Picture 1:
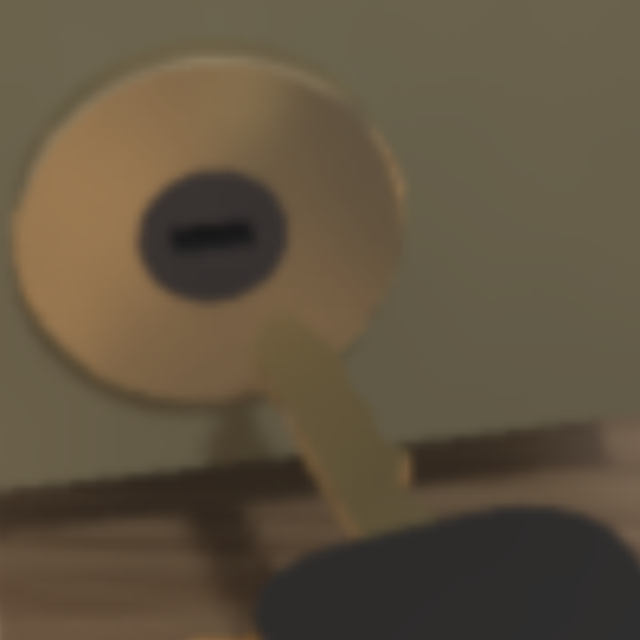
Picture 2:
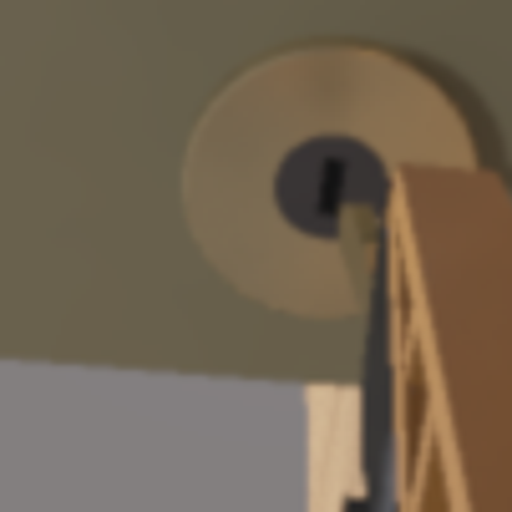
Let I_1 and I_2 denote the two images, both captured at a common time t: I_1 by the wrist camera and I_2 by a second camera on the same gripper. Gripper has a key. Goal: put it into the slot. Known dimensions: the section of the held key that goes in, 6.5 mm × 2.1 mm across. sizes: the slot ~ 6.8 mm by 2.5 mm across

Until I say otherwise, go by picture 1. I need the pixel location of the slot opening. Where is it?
(212, 236)
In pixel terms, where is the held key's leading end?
(281, 328)
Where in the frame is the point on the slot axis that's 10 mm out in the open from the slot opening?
(224, 297)
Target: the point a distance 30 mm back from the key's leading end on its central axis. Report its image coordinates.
(410, 545)
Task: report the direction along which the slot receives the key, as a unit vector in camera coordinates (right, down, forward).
[-0.15, -0.44, 0.88]
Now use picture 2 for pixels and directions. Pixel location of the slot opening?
(331, 187)
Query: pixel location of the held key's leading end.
(351, 214)
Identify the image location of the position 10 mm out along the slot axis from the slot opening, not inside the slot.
(336, 229)
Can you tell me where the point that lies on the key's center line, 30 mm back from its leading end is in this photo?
(387, 307)
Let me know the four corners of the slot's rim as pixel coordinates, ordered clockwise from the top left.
(324, 157), (347, 159), (339, 217), (316, 215)
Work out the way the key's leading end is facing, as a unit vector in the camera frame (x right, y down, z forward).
[-0.09, -0.15, 0.98]
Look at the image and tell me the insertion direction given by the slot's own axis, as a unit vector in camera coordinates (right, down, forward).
[-0.05, -0.32, 0.95]
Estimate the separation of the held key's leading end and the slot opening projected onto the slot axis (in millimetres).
14.3 mm
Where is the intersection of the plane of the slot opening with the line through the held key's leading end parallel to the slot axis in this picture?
(343, 154)
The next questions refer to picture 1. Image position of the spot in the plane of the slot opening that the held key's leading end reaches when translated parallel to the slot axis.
(260, 240)
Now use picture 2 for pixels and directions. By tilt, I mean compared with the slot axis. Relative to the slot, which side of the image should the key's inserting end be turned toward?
Right
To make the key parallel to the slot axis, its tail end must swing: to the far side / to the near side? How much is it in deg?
far side, 10 deg
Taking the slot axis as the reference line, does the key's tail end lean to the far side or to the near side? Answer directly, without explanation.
near side
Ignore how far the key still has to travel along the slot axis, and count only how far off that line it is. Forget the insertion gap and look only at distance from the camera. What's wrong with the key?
Too close to the camera.
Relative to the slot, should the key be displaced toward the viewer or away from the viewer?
Away from the viewer
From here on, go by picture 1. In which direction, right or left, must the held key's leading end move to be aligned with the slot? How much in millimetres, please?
left, 3.7 mm
